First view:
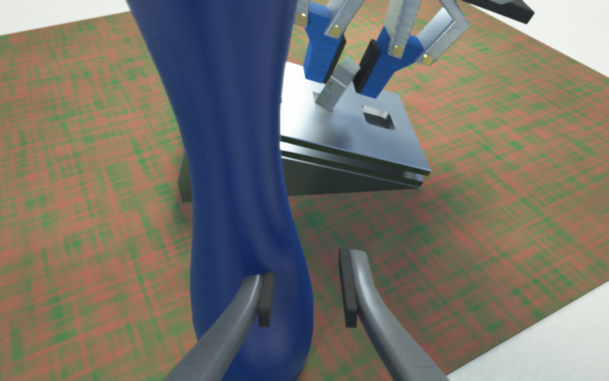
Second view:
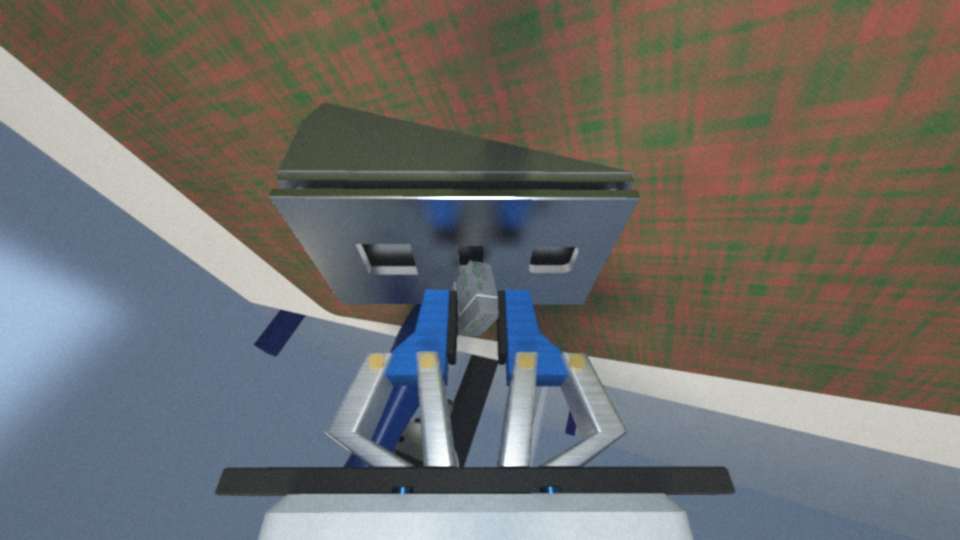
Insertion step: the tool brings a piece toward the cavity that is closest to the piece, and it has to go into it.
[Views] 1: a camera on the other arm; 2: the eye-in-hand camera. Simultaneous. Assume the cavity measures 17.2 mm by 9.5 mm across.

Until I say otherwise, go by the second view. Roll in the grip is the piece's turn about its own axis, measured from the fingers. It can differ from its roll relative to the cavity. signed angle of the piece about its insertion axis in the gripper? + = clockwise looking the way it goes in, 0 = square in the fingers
+27°

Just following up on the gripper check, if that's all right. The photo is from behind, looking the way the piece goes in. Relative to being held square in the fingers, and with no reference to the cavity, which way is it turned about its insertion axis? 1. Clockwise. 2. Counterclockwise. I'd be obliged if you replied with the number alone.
1

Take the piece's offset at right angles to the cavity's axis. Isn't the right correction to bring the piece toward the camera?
Yes

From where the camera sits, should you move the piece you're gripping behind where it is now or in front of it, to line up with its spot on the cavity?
In front

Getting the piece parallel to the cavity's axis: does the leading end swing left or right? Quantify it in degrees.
10° right

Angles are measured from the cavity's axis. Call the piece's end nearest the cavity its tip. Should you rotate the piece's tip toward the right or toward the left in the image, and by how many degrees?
Toward the right, 10°

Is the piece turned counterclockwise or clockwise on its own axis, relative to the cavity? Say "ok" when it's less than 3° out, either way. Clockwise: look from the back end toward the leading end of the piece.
clockwise

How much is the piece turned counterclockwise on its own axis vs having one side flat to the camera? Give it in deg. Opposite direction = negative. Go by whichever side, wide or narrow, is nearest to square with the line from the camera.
-33
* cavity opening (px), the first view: [322, 102]
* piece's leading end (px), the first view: [326, 102]
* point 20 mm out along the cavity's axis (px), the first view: [338, 67]
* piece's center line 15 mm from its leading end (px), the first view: [343, 76]
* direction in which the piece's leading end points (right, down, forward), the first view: [-0.49, 0.68, 0.55]
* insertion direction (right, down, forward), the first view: [-0.34, 0.70, 0.63]
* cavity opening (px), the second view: [470, 260]
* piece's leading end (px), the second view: [470, 274]
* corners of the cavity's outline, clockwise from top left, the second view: [457, 246], [483, 246], [483, 273], [459, 273]
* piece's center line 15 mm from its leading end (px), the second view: [477, 308]
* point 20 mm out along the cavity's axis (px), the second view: [470, 307]
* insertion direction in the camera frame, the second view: [0.00, -0.83, 0.56]
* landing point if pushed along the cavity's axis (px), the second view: [470, 267]
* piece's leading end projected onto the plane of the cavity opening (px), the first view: [323, 108]

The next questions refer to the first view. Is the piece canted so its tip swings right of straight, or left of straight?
Left

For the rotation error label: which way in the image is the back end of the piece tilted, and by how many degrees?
Right, 8°

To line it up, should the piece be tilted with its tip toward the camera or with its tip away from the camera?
Tilt it 5° with its tip away from the camera.

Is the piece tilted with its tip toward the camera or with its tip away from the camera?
It's tilted 5° with its tip toward the camera.
